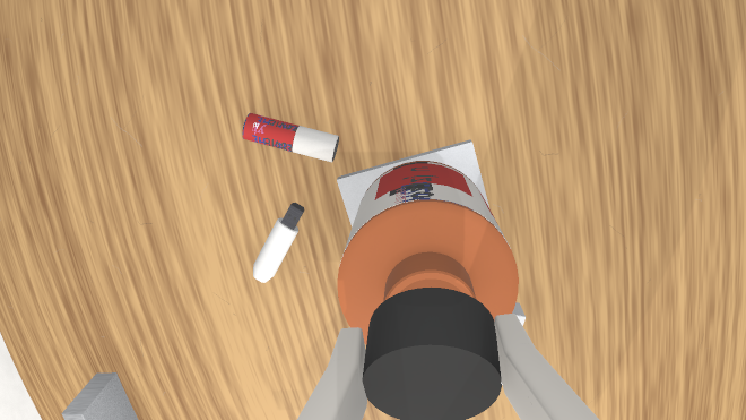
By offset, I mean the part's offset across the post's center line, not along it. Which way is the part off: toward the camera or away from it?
Toward the camera, 7.1 mm.

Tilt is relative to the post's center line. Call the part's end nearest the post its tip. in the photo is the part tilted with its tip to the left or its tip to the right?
right

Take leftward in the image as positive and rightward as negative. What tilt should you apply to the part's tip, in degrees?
4.2°

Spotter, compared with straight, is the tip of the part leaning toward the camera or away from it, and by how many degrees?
Toward the camera, 18.9°

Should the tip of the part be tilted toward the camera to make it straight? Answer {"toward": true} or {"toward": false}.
{"toward": false}

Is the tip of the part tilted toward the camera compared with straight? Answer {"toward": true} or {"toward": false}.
{"toward": true}
